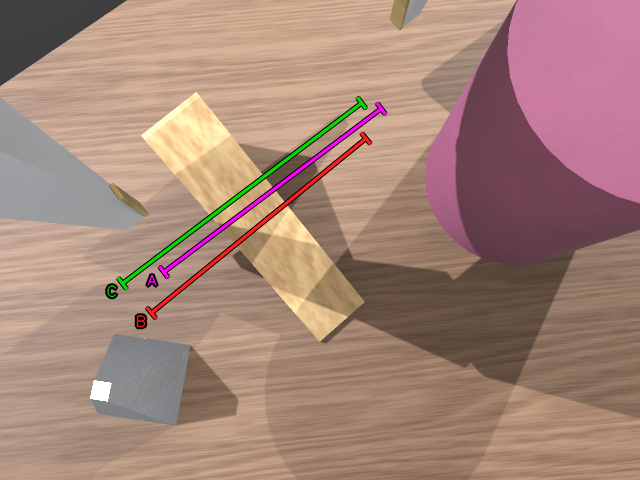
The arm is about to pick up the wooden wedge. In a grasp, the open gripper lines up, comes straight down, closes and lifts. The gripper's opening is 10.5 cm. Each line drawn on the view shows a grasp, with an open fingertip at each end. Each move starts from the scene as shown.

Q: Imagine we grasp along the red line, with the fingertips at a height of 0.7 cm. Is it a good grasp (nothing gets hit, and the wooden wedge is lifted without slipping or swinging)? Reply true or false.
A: true

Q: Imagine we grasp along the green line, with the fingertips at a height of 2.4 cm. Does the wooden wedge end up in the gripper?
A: Yes
